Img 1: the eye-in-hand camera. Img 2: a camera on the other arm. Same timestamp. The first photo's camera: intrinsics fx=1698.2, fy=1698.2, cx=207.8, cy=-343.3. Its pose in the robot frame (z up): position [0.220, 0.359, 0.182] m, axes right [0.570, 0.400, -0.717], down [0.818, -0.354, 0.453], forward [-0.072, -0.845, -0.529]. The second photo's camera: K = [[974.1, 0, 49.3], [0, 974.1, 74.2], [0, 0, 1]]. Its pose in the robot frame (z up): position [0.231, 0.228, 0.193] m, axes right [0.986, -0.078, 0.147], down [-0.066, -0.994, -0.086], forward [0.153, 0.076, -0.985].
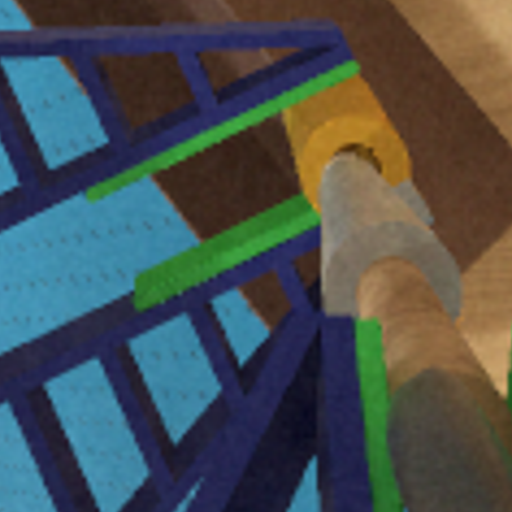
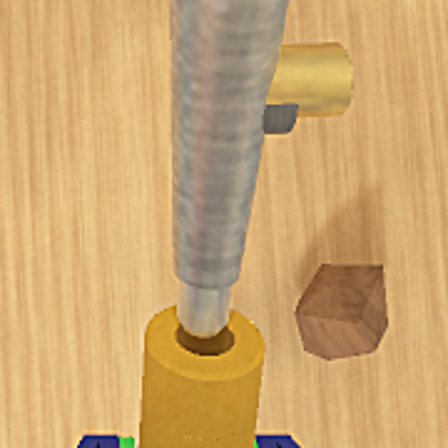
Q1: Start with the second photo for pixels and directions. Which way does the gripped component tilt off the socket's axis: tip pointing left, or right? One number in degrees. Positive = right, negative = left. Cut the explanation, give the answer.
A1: 0
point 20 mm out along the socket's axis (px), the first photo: (376, 221)
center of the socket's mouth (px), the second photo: (204, 335)
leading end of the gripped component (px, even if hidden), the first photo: (345, 175)
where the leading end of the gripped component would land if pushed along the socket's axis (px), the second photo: (200, 343)
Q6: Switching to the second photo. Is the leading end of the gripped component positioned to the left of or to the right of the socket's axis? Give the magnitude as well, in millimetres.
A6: 0.3 mm left
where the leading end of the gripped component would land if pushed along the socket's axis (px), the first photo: (343, 170)
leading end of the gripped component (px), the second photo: (201, 325)
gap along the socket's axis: 2.0 mm
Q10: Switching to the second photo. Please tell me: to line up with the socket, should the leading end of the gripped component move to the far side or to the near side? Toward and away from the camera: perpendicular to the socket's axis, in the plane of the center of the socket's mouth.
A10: far side
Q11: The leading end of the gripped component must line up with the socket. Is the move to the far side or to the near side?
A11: far side
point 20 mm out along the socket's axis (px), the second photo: (221, 135)
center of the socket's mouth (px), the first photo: (355, 171)
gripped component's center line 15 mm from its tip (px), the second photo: (214, 174)
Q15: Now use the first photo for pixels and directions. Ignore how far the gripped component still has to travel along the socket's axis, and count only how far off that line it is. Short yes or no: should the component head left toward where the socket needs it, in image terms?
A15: No
